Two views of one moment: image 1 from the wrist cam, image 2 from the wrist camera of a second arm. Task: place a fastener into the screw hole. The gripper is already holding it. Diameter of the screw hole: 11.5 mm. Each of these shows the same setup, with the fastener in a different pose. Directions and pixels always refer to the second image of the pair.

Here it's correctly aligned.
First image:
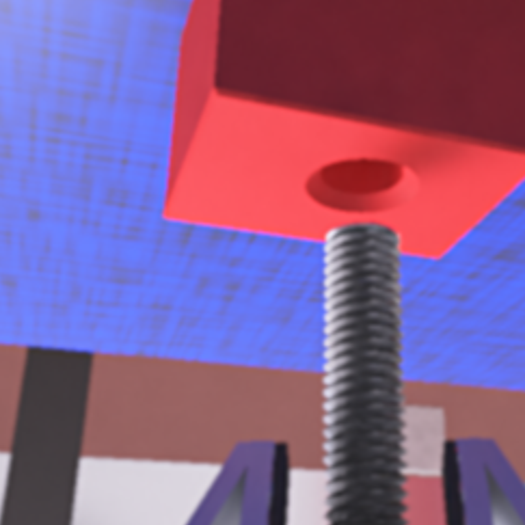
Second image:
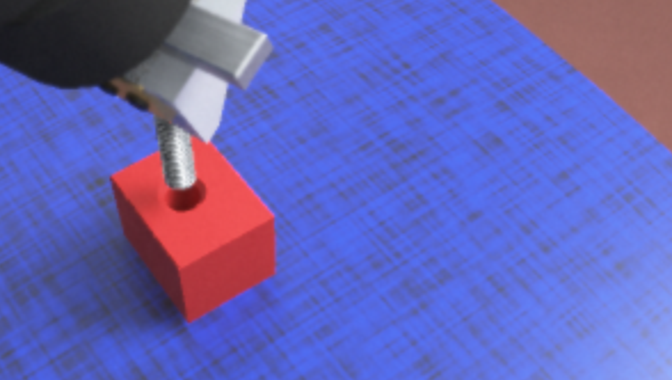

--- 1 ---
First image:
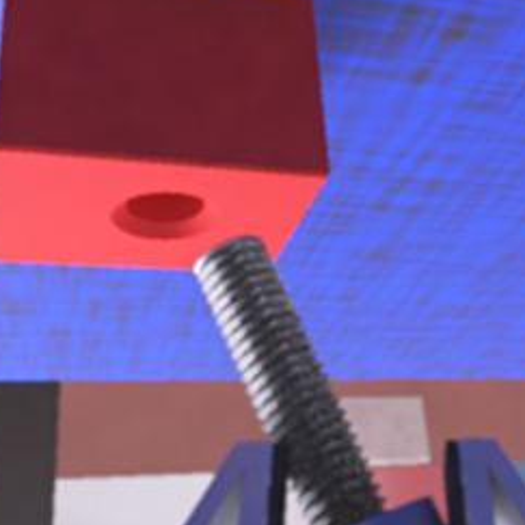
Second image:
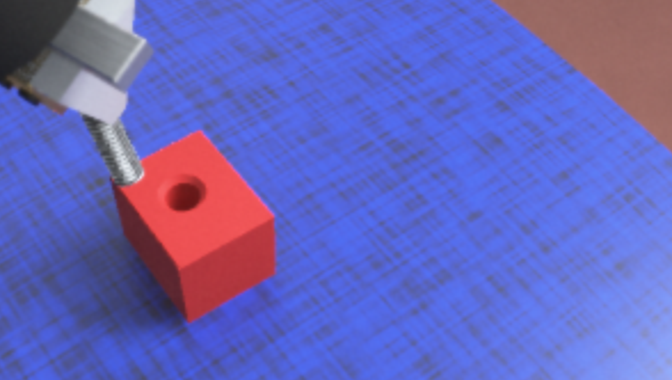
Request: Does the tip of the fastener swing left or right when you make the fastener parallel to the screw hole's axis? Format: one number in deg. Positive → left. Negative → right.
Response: 12
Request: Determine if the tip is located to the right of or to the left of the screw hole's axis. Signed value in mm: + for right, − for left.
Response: -14.8
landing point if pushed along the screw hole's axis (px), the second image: x=135, y=201
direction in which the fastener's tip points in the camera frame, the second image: [0.26, 0.61, 0.75]

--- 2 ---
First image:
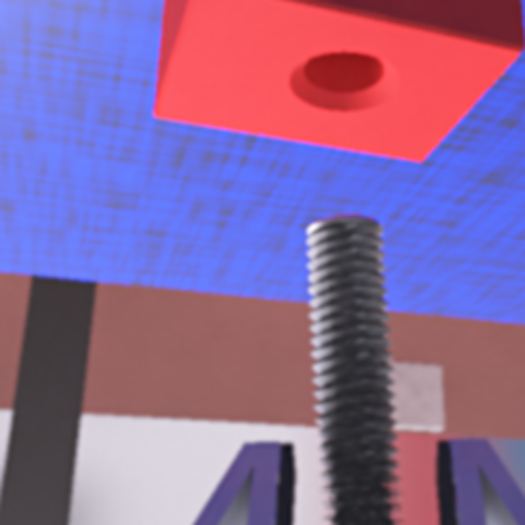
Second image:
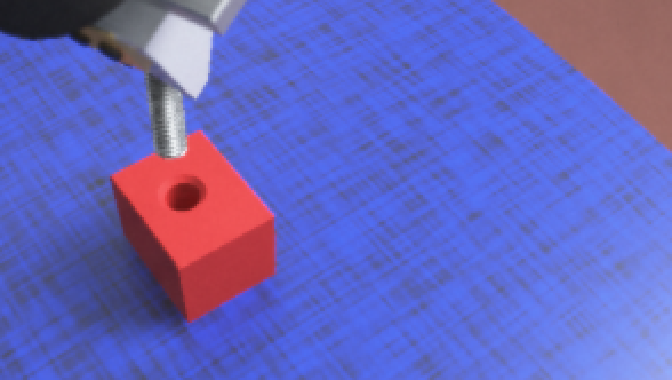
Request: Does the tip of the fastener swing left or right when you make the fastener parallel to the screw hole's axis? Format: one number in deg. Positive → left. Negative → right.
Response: -1
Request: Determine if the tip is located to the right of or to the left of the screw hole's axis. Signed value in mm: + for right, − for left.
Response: -1.3
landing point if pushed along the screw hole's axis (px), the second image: x=178, y=196
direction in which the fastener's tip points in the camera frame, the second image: [-0.01, 0.53, 0.85]

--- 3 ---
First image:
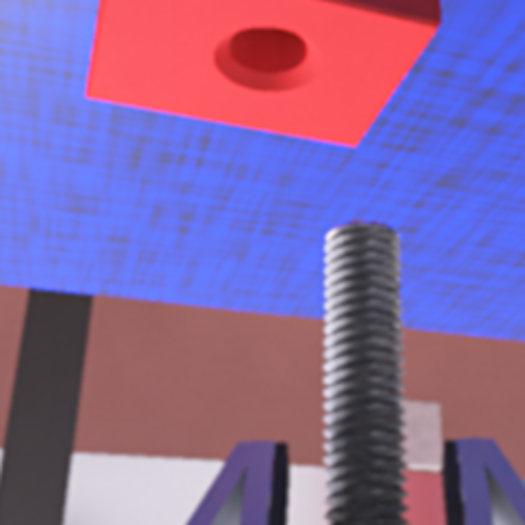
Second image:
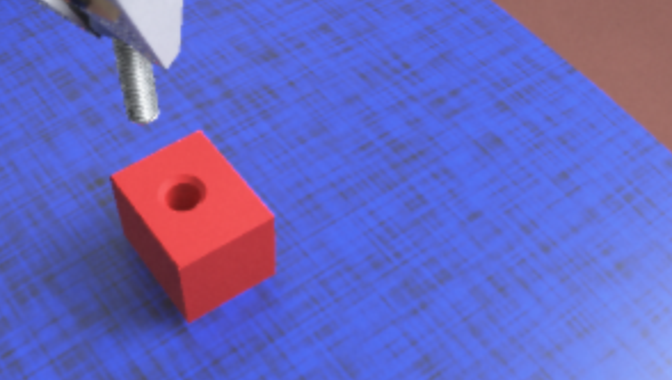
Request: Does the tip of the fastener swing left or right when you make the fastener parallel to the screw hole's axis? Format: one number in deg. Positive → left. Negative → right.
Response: 0
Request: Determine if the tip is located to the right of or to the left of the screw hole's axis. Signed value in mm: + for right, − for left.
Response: -7.6
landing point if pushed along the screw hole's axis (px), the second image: x=153, y=171
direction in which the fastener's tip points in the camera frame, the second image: [0.00, 0.44, 0.90]

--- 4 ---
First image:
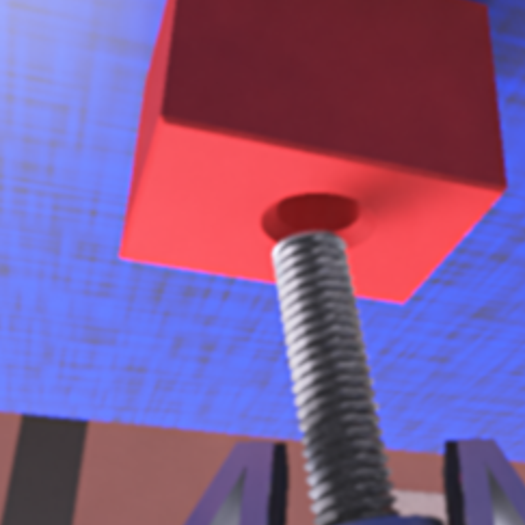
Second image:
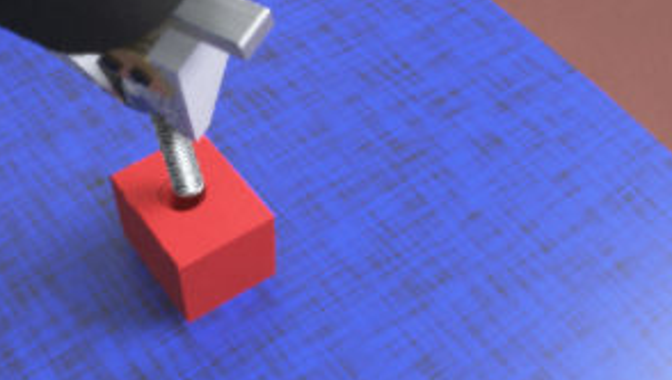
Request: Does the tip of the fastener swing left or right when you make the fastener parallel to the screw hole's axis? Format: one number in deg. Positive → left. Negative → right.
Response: 7
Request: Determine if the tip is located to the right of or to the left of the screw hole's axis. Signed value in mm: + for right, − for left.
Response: 2.3
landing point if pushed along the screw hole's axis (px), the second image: x=189, y=191
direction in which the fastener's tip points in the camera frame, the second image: [0.13, 0.53, 0.84]
